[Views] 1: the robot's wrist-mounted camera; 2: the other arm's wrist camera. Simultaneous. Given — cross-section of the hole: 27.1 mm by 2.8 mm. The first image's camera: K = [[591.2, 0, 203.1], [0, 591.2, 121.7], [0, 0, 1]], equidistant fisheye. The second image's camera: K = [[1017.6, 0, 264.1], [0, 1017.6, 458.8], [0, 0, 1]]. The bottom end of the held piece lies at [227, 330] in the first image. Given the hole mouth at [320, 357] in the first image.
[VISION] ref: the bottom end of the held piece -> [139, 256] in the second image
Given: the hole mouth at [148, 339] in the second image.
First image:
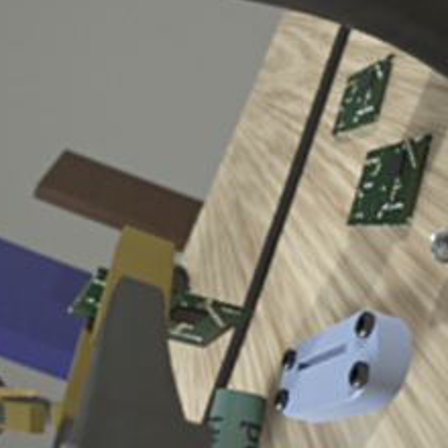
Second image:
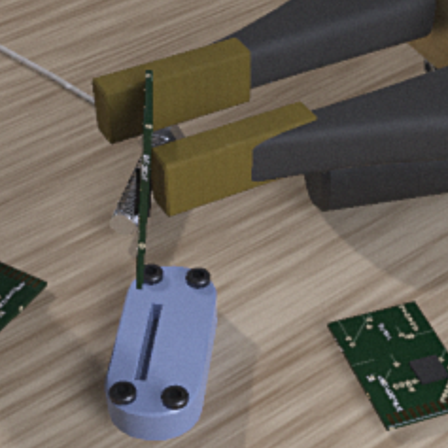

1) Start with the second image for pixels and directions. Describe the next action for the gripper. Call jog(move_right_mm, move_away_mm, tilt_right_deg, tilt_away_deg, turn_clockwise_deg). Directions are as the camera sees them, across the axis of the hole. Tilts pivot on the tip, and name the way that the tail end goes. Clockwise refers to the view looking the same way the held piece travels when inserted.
jog(0.0, 0.0, -8, -6, 9)
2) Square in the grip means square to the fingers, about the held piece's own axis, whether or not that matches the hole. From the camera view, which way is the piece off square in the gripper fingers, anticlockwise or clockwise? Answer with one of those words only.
clockwise
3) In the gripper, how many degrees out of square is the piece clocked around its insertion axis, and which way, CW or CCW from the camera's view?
26° CW
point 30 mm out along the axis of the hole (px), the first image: [218, 327]
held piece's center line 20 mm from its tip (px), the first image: [155, 312]
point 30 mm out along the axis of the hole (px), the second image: [139, 248]
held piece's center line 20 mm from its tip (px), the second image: [144, 180]
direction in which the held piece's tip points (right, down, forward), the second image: [-0.14, 0.69, 0.71]
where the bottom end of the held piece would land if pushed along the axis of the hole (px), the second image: [148, 340]
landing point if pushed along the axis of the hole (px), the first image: [320, 357]
